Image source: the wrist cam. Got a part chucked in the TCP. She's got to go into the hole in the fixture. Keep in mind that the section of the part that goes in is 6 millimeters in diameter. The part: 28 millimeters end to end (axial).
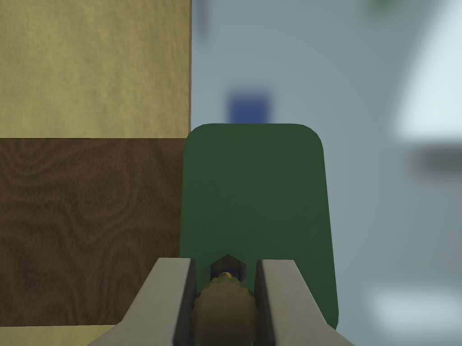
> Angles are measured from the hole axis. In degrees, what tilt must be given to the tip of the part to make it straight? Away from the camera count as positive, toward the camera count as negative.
-2°
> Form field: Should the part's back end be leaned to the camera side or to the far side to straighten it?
The back end should be leaned 2° to the far side.
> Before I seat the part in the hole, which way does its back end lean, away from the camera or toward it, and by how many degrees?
Toward the camera, by 2 degrees.
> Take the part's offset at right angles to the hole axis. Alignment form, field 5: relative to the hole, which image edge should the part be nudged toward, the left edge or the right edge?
Right edge
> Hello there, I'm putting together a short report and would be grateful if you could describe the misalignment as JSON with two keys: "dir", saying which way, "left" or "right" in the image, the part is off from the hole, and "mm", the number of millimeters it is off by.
{"dir": "left", "mm": 0.9}
